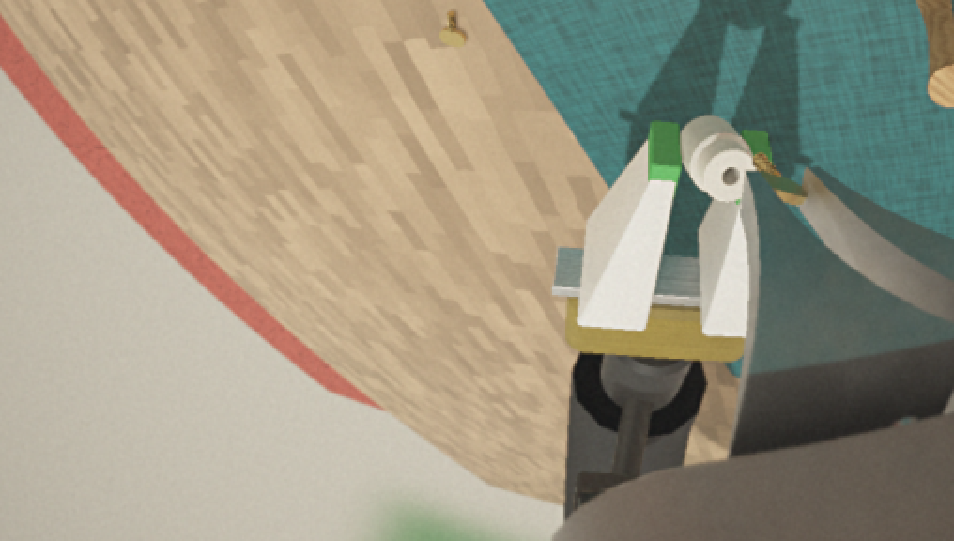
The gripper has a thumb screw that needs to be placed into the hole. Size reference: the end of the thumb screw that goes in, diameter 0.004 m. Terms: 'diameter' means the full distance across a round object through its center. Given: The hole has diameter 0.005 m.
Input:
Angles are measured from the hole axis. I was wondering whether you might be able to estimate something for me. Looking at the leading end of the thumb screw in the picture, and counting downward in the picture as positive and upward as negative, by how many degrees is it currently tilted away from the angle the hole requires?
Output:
-4°
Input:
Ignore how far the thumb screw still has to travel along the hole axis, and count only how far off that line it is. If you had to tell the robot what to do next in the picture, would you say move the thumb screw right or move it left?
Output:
I'd say move it left.
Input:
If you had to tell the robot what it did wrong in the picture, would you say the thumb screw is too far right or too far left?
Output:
I'd say it's too far right.
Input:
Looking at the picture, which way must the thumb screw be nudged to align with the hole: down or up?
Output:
Down
